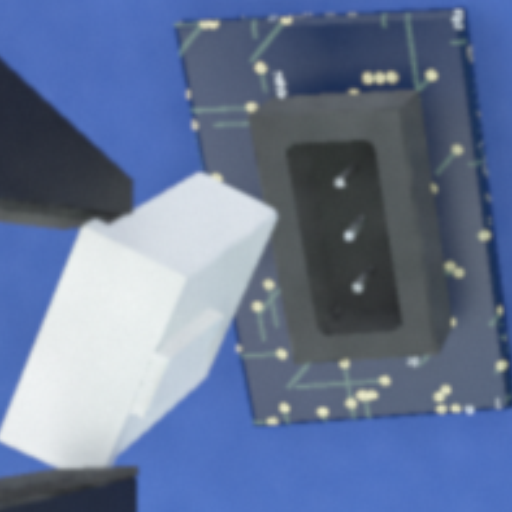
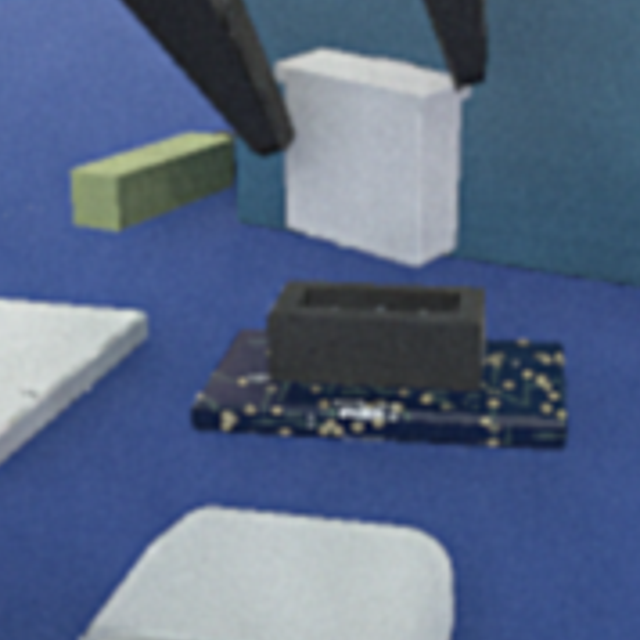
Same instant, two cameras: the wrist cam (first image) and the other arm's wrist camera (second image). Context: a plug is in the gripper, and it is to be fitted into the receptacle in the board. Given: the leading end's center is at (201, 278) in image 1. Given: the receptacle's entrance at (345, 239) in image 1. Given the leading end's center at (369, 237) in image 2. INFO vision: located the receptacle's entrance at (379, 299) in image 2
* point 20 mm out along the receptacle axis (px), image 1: (293, 300)
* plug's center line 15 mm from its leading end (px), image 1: (125, 334)
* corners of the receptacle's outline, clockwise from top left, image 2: (305, 286), (461, 292), (457, 313), (295, 306)
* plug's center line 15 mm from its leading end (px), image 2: (370, 121)
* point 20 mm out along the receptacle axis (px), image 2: (380, 153)
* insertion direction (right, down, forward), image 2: [0.01, 0.94, 0.33]
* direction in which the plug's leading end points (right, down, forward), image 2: [0.01, 0.90, 0.43]
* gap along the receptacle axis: 12 mm
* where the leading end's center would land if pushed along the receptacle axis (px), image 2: (369, 325)
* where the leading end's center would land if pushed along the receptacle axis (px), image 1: (238, 244)
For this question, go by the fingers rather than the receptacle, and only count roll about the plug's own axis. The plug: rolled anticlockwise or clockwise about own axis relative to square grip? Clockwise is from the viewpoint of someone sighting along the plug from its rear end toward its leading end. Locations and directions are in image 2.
clockwise
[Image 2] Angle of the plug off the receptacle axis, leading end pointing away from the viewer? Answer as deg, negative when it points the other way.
6
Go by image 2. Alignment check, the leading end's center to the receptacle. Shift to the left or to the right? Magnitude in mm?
1 mm right
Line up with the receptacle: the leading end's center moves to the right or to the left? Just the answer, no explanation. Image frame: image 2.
right
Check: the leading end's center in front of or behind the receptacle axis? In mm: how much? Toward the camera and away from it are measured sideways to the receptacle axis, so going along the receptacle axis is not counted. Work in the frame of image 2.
11 mm in front
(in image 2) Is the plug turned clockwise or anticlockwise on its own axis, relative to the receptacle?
clockwise
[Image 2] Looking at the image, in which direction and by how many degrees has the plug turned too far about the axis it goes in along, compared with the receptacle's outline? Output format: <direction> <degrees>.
clockwise 32
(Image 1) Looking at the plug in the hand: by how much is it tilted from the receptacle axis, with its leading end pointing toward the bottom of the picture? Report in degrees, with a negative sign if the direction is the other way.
-1
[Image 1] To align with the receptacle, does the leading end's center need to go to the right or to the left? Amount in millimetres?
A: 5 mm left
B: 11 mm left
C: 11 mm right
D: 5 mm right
C
